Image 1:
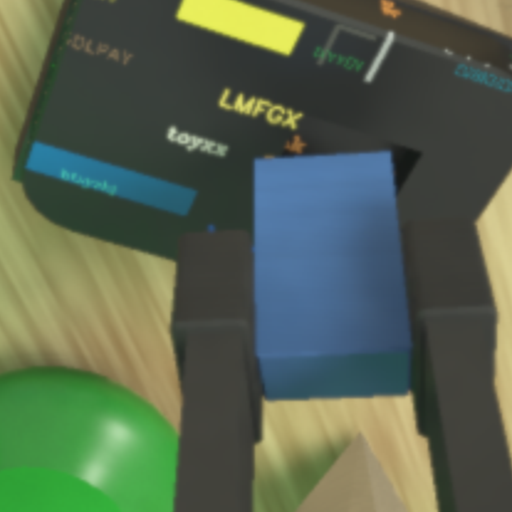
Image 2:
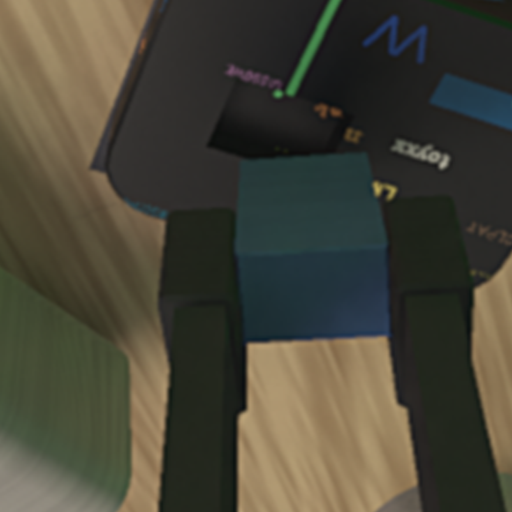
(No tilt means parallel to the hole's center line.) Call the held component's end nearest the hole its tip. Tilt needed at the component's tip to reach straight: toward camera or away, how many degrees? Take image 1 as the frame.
Away, 14.0°

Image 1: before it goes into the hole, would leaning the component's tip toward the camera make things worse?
yes

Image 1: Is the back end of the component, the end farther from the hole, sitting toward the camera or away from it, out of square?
Away from it

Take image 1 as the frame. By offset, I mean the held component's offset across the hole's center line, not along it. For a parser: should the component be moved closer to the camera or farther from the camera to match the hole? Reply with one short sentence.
It should be moved farther from the camera.

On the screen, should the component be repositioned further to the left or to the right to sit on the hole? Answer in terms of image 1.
It should be repositioned further to the right.

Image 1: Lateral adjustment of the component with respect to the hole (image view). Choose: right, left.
Right

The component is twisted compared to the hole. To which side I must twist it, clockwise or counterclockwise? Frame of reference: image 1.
Clockwise
